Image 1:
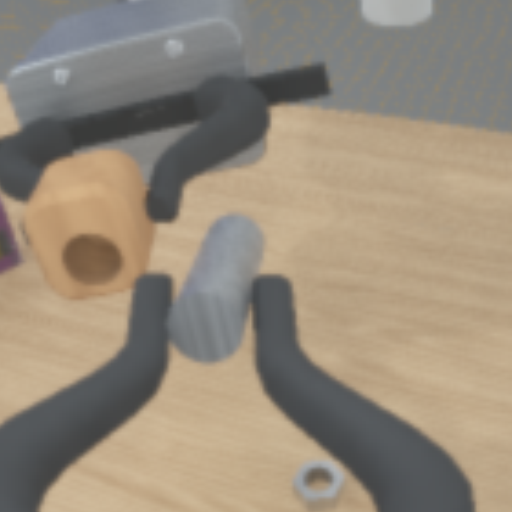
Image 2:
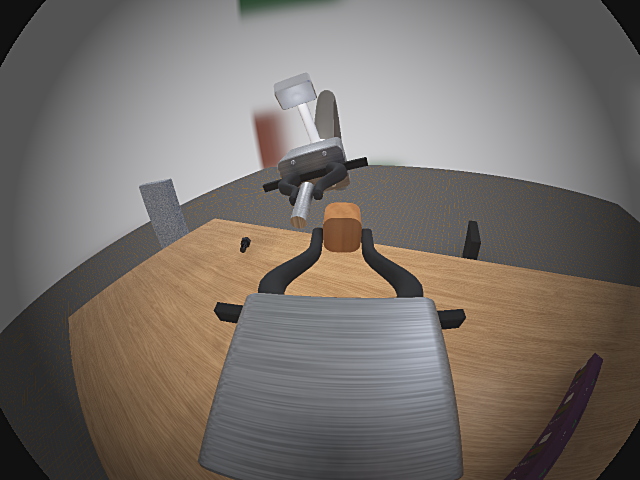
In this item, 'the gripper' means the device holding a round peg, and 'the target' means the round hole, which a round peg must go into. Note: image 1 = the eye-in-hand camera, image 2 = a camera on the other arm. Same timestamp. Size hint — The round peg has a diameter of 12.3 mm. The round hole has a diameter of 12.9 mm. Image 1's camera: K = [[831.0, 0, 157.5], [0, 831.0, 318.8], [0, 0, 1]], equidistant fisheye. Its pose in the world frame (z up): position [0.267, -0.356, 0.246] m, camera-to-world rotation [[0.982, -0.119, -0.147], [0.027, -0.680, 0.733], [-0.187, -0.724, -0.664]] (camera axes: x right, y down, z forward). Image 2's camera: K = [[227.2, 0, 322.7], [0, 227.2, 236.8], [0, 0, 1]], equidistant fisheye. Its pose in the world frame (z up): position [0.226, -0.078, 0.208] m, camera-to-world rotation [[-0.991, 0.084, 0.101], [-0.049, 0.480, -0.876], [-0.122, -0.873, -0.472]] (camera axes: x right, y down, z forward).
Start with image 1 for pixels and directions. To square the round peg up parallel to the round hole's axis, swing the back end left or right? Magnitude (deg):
7° right
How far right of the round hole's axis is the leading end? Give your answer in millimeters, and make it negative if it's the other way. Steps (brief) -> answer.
Leading end at (235, 243), round hole at (92, 260)
Gap along the axis ≈ 1.3 mm
Pushed straight in, it lands at (235, 239)
Its miss has a component of 136.5 px right
Scale that way ≈ 4.85 px/mm
Offset = 136.5 / 4.85 = 28.1 mm
Answer: 28.1
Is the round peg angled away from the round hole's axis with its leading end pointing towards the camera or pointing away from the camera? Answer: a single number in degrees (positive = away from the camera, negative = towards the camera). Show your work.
If it were straight, the round peg would be seen about 29° from end-on
It's seen about 20° from end-on
Its back end leans 29 - 20 = 9° towards the camera, so its leading end points away from the camera
Answer: 9
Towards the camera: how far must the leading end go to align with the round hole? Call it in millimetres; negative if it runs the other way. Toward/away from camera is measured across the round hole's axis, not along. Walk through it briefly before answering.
Image 1: leading end at (235, 243), round hole at (92, 260)
Image 2: leading end at (298, 222), round hole at (341, 221)
Let g be the gap along the axis, d the offset away from image 1's camera, and s the offset to the right in image 1
s ≈ 28.1 mm
In image 1 it looks -12.5 mm out along the axis: 0.53 g + 0.84 d - 0.13 s = -12.5
In image 2 it looks -1.0 mm out along the axis: 0.56 g - 0.74 d - 0.36 s = -1.0
Solving: g = 1.3 mm, d = -11.3 mm
Answer: -11.3
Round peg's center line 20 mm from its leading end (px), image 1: (222, 279)
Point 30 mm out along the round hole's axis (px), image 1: (64, 343)
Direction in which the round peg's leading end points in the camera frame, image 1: [0.20, -0.41, 0.89]
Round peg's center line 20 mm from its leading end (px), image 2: (303, 204)
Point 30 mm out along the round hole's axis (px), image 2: (341, 200)
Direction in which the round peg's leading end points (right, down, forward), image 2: [-0.12, 0.75, -0.65]
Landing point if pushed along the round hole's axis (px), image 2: (297, 223)
